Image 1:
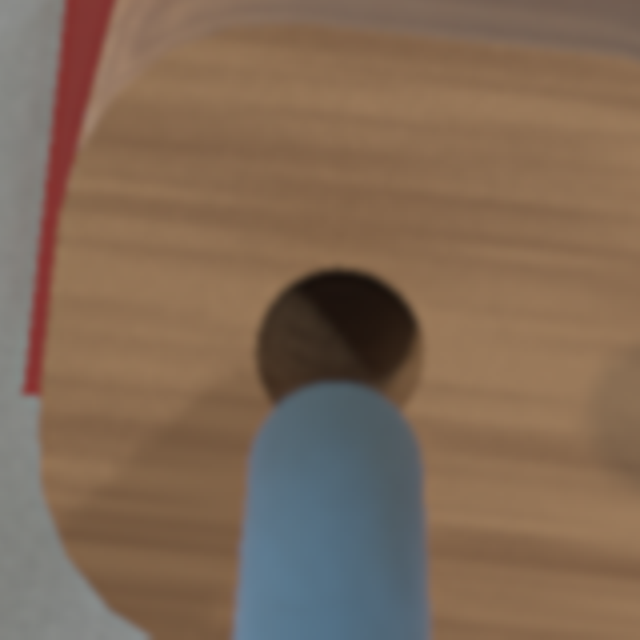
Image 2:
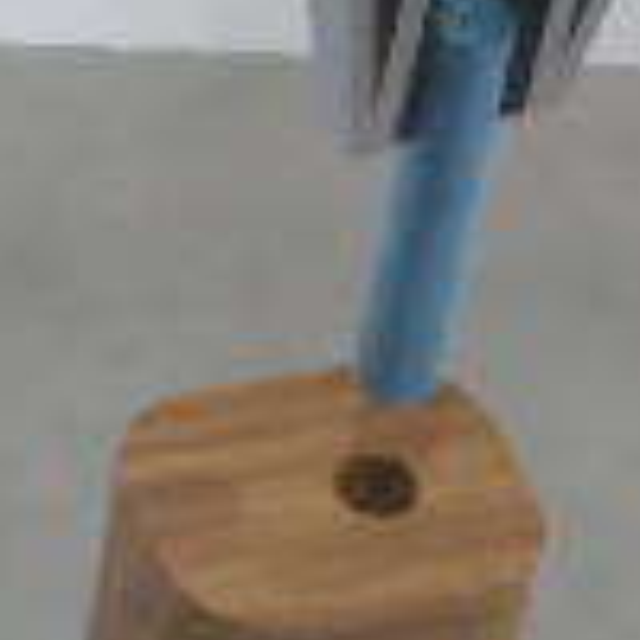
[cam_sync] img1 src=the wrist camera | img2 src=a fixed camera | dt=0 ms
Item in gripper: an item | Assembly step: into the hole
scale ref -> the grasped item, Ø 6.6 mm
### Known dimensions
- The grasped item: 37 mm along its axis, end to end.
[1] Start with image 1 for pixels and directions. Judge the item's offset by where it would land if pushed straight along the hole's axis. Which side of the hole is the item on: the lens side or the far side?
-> the far side
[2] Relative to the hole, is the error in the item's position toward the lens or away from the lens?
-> Away from the lens
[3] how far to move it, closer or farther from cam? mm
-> closer, 0.8 mm
